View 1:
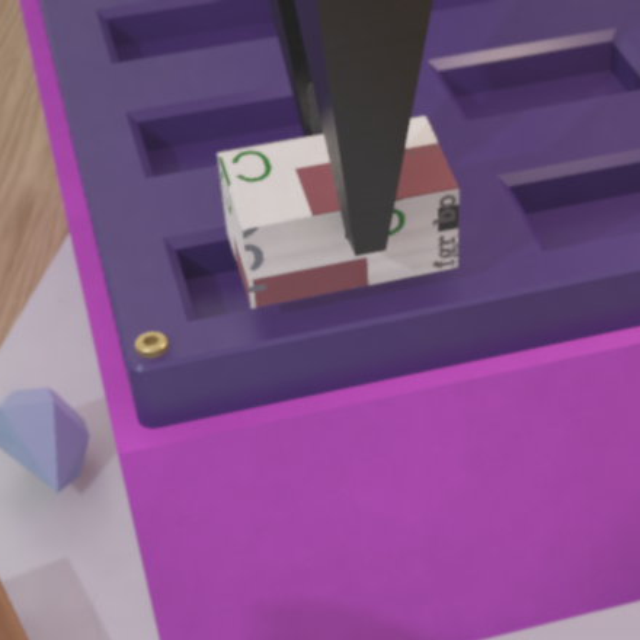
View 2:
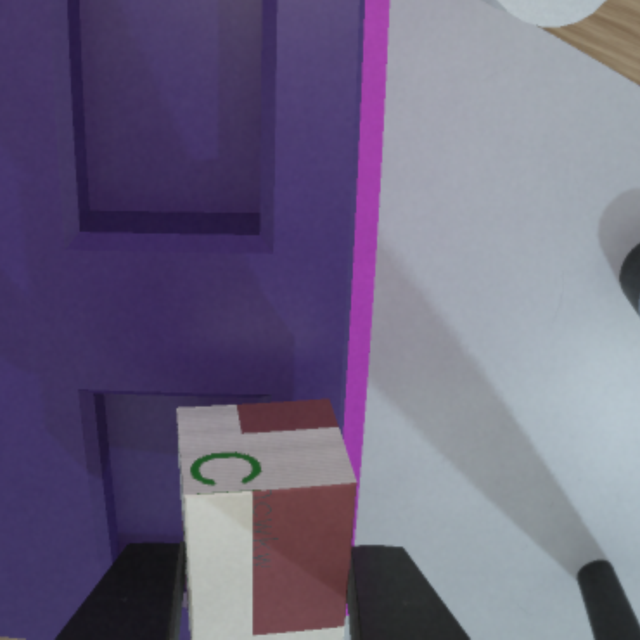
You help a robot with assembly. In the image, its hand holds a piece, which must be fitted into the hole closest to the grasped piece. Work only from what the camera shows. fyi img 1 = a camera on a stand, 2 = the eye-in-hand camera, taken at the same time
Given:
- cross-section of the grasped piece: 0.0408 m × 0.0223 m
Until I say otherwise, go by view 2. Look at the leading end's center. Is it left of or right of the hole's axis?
right

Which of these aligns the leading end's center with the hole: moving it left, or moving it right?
left

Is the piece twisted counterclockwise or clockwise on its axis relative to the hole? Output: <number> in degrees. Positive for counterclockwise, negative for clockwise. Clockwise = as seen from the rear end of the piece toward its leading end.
0

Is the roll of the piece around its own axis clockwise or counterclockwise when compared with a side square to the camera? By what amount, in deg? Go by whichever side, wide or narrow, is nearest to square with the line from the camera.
clockwise, 8°

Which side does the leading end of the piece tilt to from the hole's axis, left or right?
left

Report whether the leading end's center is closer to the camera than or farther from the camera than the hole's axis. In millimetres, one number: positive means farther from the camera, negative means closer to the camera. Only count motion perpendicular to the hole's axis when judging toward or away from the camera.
-9

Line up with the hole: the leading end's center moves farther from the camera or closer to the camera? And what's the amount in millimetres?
farther, 9 mm
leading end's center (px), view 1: [341, 250]
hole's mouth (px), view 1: [293, 255]
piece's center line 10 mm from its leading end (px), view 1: [339, 211]
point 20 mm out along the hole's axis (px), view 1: [283, 171]
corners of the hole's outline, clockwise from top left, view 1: [173, 241], [382, 202], [416, 270], [195, 314]
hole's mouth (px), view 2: [179, 510]
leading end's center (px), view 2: [253, 507]
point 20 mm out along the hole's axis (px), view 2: [169, 594]
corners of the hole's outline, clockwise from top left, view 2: [91, 400], [258, 404], [257, 602], [114, 596]
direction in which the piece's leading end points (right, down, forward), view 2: [-0.14, -0.35, 0.93]
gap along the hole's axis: 8 mm
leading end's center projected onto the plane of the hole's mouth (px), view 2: [253, 477]
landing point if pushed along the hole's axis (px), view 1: [344, 282]
